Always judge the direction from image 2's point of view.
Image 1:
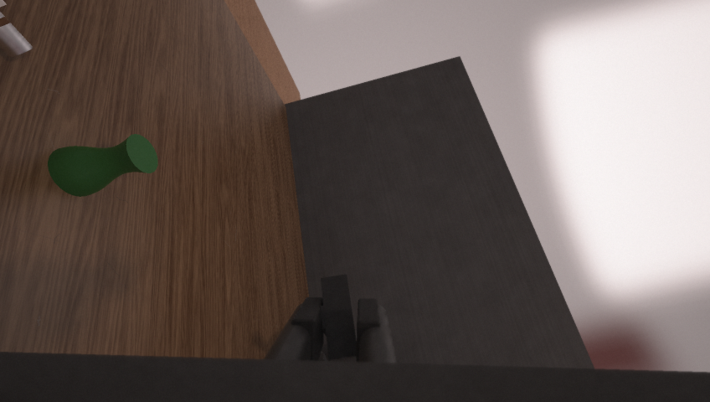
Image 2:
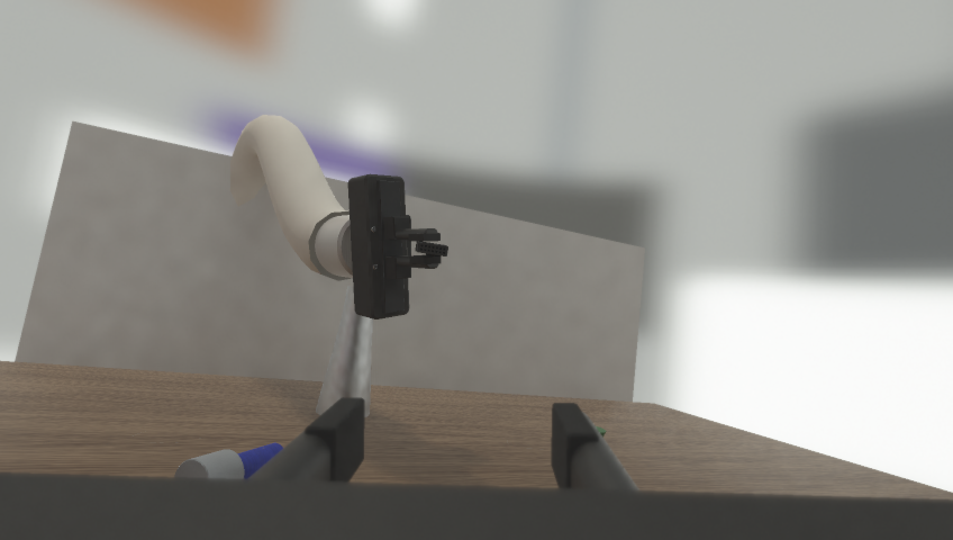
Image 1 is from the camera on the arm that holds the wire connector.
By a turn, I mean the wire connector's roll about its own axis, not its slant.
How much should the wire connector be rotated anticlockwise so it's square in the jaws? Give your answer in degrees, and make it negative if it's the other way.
10.5
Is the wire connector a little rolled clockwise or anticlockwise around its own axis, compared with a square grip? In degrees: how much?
Clockwise, 10.5 degrees
